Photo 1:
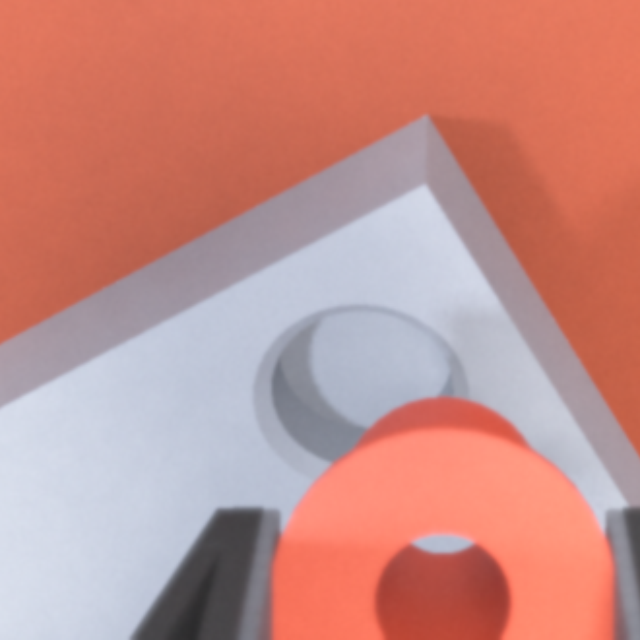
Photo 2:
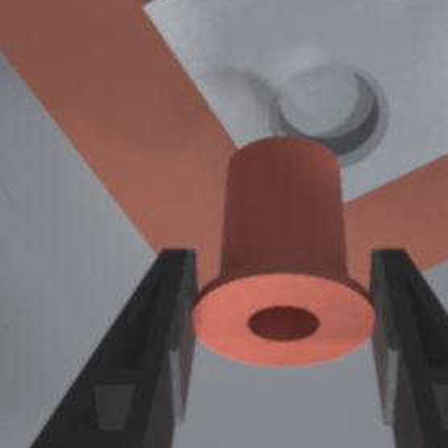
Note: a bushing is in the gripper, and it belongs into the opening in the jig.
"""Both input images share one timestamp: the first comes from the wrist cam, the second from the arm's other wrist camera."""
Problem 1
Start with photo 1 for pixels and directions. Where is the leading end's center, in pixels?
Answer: (442, 498)

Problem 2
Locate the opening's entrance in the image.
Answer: (361, 400)

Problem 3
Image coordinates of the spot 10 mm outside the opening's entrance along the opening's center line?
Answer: (356, 448)

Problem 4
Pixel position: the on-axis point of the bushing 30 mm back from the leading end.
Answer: (443, 601)

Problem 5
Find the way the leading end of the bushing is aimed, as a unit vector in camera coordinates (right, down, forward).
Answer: [0.00, -0.01, 1.00]

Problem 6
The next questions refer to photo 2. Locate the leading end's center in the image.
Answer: (283, 173)

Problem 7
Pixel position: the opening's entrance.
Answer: (329, 117)

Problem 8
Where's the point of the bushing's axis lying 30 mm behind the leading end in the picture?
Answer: (283, 322)

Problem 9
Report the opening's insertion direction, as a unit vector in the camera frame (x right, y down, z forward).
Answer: [0.00, -0.36, 0.93]

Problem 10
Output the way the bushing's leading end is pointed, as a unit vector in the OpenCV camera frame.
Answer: [0.00, -0.66, 0.75]

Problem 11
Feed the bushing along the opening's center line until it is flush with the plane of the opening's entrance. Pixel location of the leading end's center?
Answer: (283, 122)

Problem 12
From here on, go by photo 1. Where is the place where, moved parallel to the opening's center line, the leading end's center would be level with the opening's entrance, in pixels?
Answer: (442, 391)

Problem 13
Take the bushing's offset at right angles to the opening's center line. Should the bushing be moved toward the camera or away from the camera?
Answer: away from the camera

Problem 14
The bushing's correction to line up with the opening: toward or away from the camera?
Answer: Away

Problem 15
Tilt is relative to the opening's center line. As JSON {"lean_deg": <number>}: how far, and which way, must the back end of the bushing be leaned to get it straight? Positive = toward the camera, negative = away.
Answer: {"lean_deg": -20}

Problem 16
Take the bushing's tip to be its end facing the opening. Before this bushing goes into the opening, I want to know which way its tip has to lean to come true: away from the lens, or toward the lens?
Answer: Toward the lens

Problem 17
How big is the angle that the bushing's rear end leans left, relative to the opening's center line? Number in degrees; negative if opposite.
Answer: 1

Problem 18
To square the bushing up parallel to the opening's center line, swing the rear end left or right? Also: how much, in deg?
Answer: right, 1°

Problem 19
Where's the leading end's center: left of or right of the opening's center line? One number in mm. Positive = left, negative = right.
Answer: -9.8

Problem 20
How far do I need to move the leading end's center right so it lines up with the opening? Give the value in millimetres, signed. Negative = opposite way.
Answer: -9.8
